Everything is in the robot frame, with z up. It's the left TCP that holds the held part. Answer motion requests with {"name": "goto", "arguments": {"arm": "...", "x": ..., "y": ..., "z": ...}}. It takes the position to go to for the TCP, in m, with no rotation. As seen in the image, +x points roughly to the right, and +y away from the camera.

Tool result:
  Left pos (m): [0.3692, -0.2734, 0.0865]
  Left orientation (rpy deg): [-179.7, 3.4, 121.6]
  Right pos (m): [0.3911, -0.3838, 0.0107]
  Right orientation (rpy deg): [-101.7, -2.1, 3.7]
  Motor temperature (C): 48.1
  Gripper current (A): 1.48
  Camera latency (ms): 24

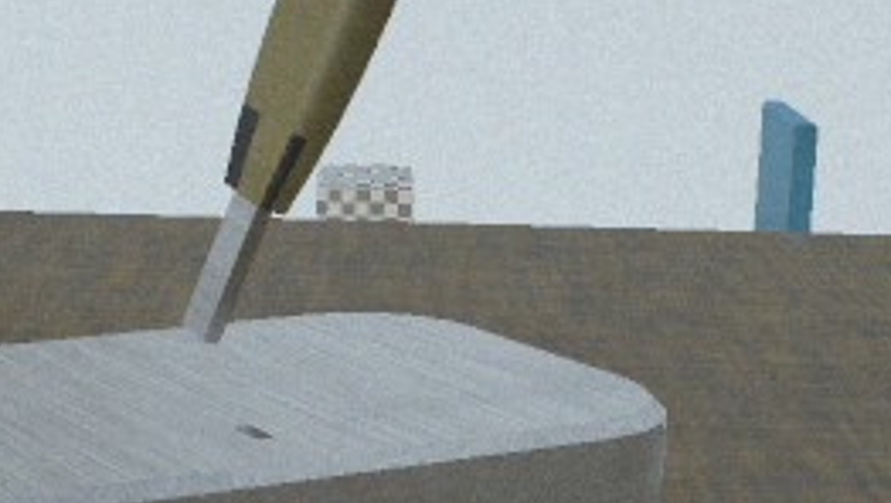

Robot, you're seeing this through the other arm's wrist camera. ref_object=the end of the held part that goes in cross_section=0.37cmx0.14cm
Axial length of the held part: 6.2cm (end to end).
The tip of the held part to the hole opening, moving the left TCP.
{"name": "goto", "arguments": {"arm": "left", "x": 0.3734, "y": -0.2696, "z": 0.0779}}
